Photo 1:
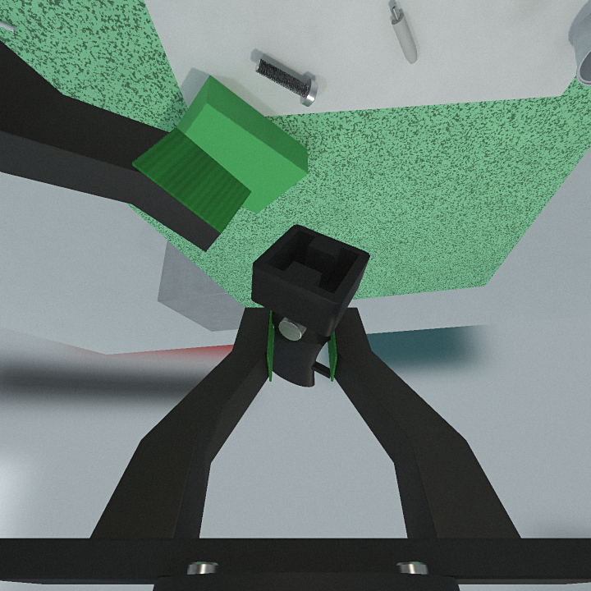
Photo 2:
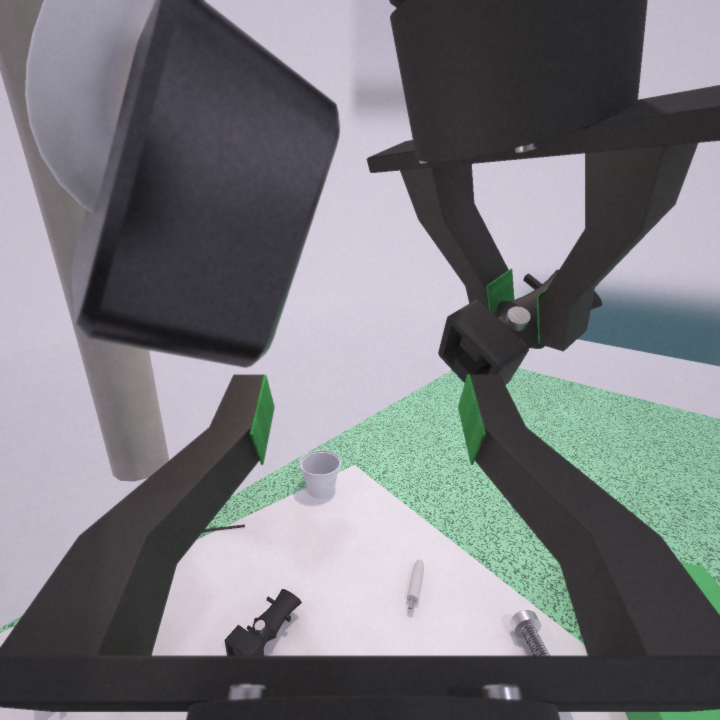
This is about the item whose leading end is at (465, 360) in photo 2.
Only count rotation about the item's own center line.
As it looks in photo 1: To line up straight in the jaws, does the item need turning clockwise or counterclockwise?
Counterclockwise

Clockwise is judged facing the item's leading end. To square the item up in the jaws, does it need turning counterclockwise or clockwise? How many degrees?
Counterclockwise, 28°
